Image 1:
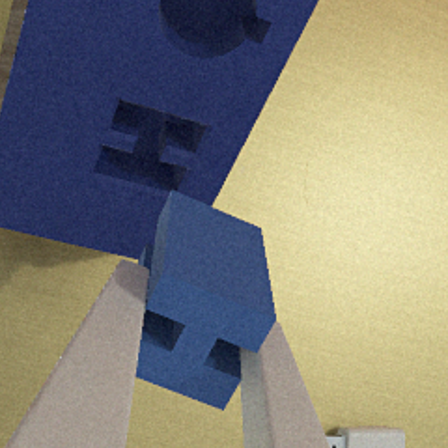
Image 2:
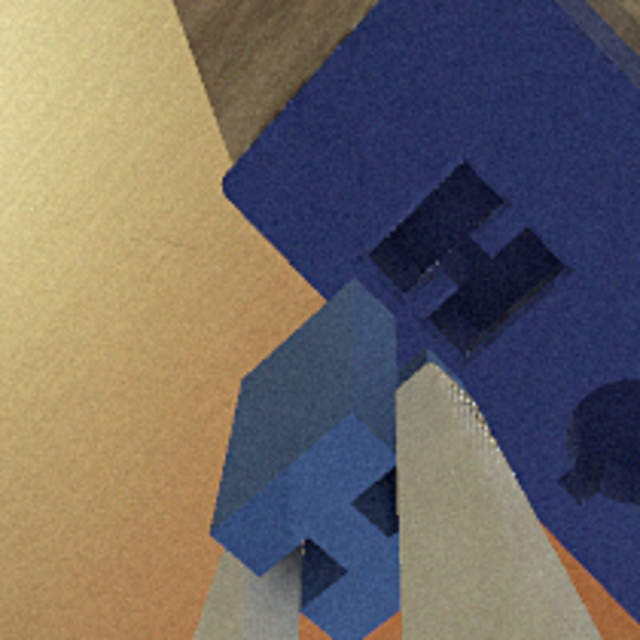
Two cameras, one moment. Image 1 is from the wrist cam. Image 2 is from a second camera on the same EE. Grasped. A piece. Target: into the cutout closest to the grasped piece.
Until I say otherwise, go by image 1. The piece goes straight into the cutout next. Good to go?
No. Tilt the piece's back end 4 deg to the right and 18 deg away from the viewer, pivoting on its tip. Roll it 3 deg anticlockwise, as seen from its back end. Move the piece 0.0085 m to the left and 0.0036 m toward the viewer. Then guide it straight in.
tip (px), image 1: (196, 249)
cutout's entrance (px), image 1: (149, 151)
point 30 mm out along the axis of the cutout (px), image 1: (151, 245)
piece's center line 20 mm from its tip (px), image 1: (195, 300)
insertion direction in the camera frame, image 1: [-0.05, -0.68, 0.73]
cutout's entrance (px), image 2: (462, 263)
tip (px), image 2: (352, 381)
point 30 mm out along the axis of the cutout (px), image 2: (399, 339)
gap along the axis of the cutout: 0.0280 m
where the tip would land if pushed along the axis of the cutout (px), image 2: (416, 306)
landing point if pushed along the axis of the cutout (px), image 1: (188, 162)
